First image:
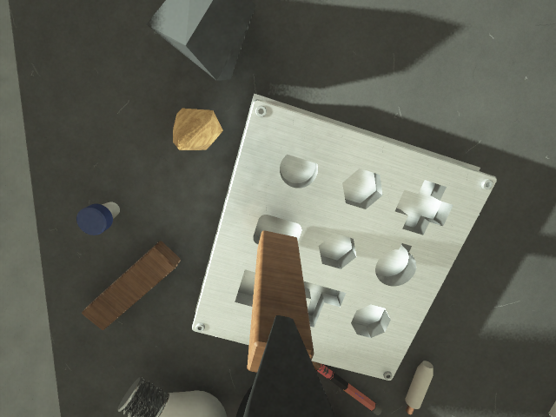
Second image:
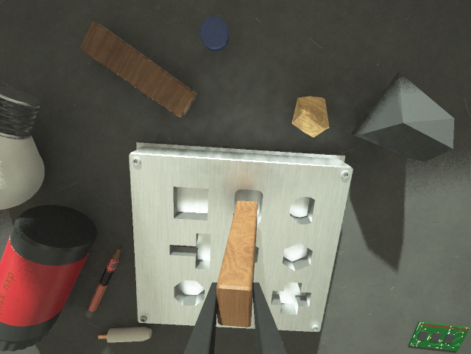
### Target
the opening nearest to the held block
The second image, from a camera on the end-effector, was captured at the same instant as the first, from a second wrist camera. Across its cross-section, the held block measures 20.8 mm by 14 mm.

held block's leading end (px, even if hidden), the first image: [277, 243]
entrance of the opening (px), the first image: [277, 234]
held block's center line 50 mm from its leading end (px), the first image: [278, 302]
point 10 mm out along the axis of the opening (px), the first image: [277, 240]
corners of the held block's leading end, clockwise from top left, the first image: [263, 231], [295, 237], [290, 255], [258, 249]
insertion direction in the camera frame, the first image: [0.00, -0.30, 0.95]
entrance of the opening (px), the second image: [247, 207]
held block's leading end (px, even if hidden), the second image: [246, 214]
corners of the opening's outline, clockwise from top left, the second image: [235, 188], [263, 190], [260, 225], [232, 223]
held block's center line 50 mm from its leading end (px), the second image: [240, 260]
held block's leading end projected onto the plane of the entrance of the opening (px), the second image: [246, 207]
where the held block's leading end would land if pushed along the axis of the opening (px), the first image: [277, 235]

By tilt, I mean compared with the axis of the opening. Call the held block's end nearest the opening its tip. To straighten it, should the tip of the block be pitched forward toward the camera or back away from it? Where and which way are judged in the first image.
The tip should be pitched back away from the camera.

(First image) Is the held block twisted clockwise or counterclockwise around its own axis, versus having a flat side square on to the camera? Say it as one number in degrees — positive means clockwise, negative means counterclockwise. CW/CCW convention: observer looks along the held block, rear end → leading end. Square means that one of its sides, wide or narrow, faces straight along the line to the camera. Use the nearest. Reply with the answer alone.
15

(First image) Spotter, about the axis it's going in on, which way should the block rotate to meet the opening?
Clockwise

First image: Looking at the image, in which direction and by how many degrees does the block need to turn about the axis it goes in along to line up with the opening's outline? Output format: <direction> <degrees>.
clockwise 4

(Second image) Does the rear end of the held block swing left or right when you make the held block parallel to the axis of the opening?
right

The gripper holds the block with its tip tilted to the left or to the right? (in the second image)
The tip is tilted to the right.
